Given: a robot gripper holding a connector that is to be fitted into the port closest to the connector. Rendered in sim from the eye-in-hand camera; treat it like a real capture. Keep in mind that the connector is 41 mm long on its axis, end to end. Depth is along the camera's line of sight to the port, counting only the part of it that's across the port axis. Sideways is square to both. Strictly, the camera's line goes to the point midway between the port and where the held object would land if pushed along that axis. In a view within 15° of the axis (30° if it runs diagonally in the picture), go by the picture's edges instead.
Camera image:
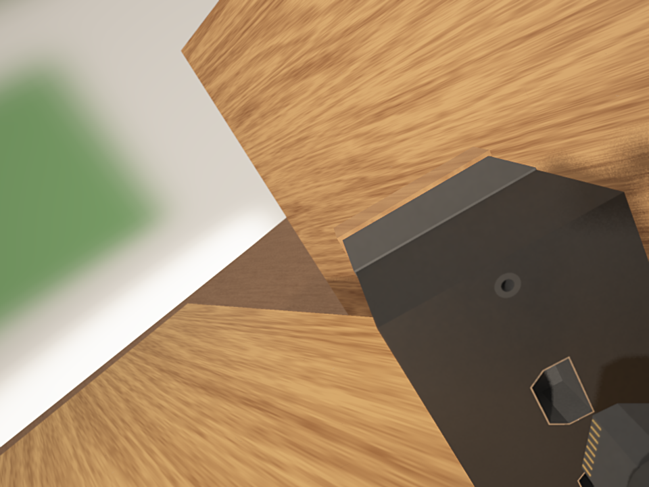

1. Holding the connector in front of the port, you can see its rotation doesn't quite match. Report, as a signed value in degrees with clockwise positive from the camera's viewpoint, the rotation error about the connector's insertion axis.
+30 degrees
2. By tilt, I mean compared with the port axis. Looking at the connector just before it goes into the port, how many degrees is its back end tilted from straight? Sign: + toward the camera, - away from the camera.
+3°
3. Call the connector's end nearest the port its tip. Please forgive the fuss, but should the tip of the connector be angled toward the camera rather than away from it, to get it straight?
Yes
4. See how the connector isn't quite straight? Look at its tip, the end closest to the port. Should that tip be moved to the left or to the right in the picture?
Left
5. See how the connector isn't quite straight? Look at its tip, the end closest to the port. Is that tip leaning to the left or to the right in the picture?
Right
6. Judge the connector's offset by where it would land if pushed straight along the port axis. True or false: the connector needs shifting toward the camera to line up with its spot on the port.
False
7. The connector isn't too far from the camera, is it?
No, it isn't.
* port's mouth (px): (560, 395)
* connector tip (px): (613, 441)
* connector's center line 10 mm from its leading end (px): (639, 472)
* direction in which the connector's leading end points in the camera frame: [0.00, -0.30, 0.95]
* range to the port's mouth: 16.7 cm
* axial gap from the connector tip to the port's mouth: 28.8 mm
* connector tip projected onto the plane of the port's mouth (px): (550, 375)
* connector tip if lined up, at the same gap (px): (624, 464)
